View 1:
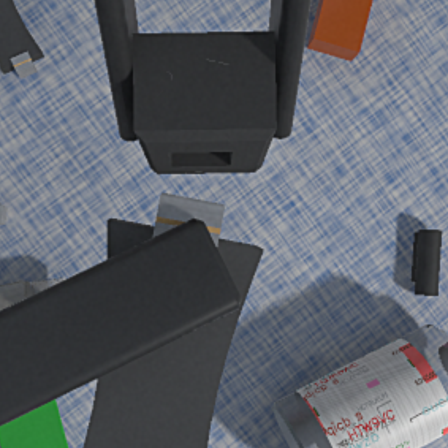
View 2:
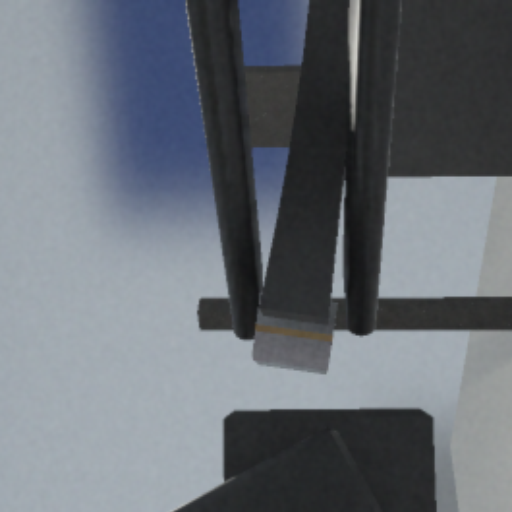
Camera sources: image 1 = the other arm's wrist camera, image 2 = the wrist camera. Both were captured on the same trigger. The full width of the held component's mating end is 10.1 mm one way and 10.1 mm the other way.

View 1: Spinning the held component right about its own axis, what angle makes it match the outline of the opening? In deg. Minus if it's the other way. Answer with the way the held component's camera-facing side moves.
-4
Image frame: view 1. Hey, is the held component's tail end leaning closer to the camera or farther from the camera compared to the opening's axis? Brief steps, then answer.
If it were straight, the held component would be seen about 81° from end-on
It's seen about 90° from end-on
Its tail end leans 90 - 81 = 9° farther from the camera, so its leading end points closer to the camera
So: farther
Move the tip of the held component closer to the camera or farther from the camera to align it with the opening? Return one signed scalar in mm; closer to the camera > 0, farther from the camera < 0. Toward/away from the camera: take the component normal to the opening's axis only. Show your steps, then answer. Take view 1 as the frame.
View 1: leading end at (192, 198), opening at (200, 159)
View 2: leading end at (291, 367), opening at (322, 421)
Let g be the gap along the axis, d the offset away from view 1's camera, and s the offset to the right in view 1
s ≈ -1.5 mm
In view 1 it looks 6.1 mm out along the axis: 0.98 g + 0.22 d = 6.1
In view 2 it looks -4.2 mm across the axis (right is positive): 1.0 d - 0.07 s = -4.2
Solving: g = 7.2 mm, d = -4.3 mm
So: -4.3
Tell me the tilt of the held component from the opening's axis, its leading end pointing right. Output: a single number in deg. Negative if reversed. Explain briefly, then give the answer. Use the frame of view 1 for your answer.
Leading end at (192, 198)
30 mm back along its center line: (159, 375)
If it were straight, that would be at (195, 384)
The difference has a component of 37.3 px left
At about 6.09 px/mm, that's 37.3 / 6.09 = 6.1 mm
Its tail end leans asin(6.1 / 30) = 12° that way, so its leading end points right
So: +12
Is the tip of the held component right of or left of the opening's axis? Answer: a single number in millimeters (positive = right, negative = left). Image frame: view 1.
-1.5
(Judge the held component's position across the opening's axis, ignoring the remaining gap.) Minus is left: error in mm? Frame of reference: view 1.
-1.5 mm
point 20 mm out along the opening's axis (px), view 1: (202, 278)
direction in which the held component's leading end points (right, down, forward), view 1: [0.19, -0.97, -0.13]
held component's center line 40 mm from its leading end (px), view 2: (334, 60)
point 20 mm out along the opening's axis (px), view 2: (319, 280)
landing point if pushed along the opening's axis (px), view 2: (292, 419)
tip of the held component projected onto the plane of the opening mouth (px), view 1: (191, 153)
